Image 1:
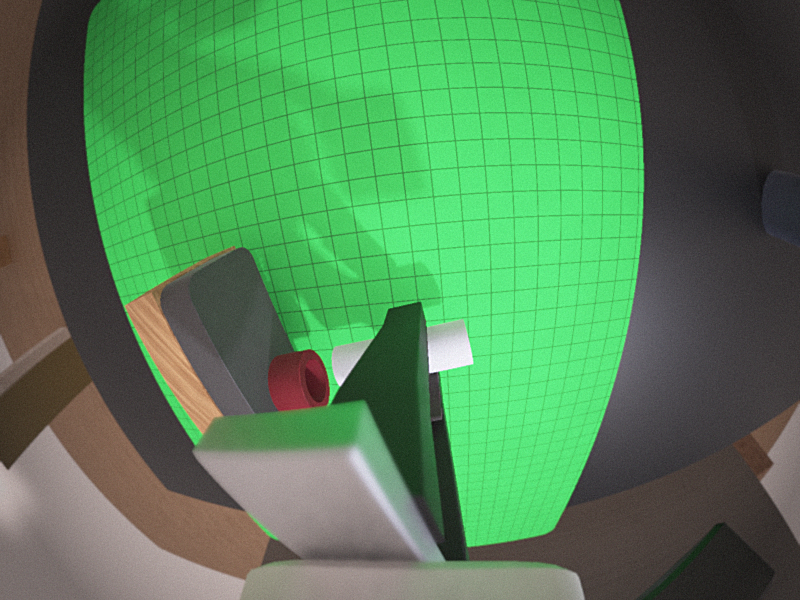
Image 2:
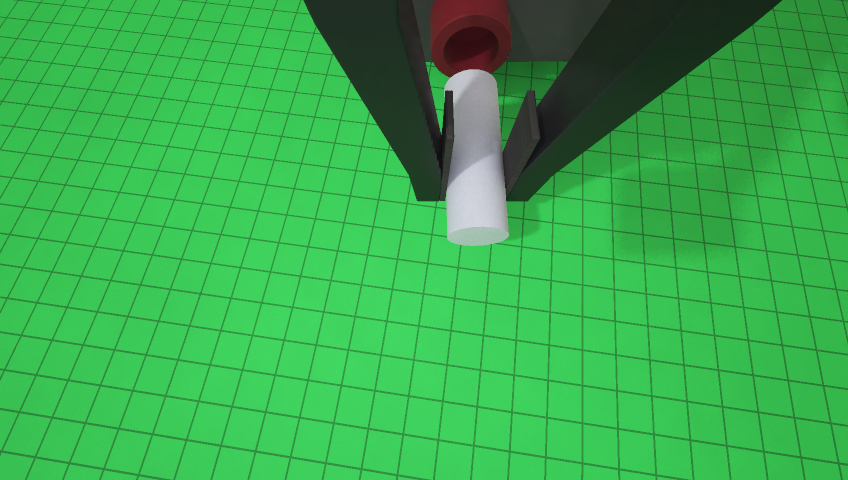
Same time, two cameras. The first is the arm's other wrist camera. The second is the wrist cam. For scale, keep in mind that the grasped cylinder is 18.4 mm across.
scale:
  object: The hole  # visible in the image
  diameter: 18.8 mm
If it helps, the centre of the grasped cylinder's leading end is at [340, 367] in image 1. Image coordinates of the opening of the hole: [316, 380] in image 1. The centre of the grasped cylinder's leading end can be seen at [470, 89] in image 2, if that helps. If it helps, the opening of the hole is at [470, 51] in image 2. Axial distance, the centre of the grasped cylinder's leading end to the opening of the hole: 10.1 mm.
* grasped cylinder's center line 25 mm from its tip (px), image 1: [397, 356]
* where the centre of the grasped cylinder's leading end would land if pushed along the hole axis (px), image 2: [468, 66]
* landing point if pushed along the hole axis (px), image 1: [319, 371]
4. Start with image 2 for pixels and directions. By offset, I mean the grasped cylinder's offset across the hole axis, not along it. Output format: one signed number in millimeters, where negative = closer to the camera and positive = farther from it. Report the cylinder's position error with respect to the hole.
7
